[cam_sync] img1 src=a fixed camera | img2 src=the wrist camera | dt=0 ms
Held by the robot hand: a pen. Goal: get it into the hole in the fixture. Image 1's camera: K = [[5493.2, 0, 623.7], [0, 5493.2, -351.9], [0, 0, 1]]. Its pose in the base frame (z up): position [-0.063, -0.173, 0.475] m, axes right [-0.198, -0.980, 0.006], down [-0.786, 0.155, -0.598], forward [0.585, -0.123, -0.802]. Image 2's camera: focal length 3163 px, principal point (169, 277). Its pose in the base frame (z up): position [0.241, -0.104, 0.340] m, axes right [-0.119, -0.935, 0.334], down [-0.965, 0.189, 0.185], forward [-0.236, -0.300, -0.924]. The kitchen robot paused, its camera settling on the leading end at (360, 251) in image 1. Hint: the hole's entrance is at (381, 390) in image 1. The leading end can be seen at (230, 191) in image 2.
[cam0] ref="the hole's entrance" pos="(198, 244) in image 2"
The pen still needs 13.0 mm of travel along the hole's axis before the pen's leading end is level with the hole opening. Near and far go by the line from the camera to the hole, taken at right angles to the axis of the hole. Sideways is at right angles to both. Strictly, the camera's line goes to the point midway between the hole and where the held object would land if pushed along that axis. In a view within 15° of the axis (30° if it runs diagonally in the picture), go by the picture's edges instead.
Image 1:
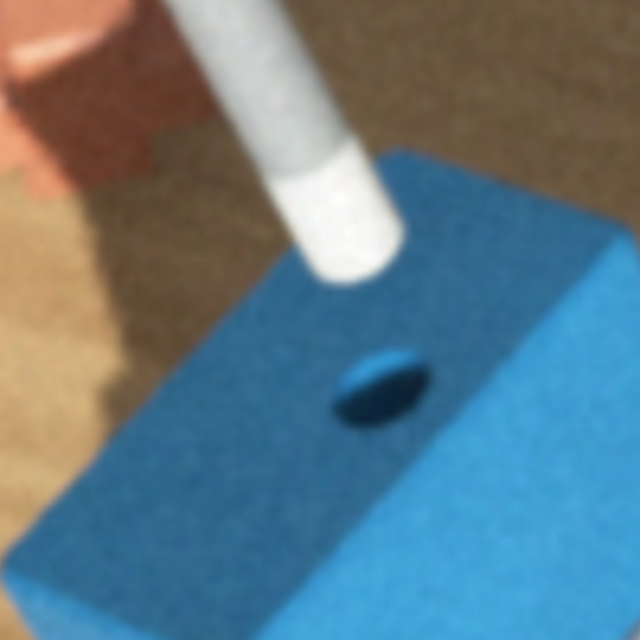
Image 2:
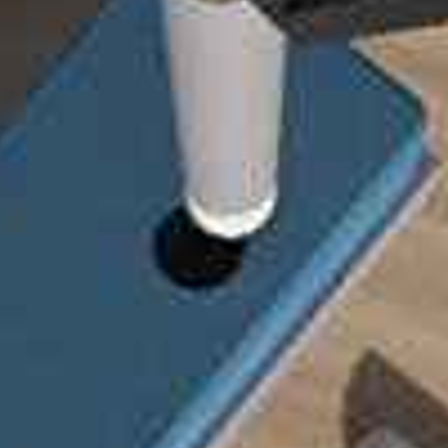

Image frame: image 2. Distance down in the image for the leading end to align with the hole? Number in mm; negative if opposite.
+3.3
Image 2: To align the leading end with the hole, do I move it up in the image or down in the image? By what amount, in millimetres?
Down, 3.3 mm
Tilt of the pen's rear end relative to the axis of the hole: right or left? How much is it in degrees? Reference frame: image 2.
0°
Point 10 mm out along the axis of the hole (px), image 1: (337, 311)
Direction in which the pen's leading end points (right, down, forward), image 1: [0.36, 0.76, 0.55]
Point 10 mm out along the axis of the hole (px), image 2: (197, 231)
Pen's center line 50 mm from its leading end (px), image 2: (227, 101)
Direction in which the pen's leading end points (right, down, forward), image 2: [0.02, 0.12, 0.99]
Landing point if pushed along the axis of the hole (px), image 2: (230, 210)
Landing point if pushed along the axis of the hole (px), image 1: (417, 355)
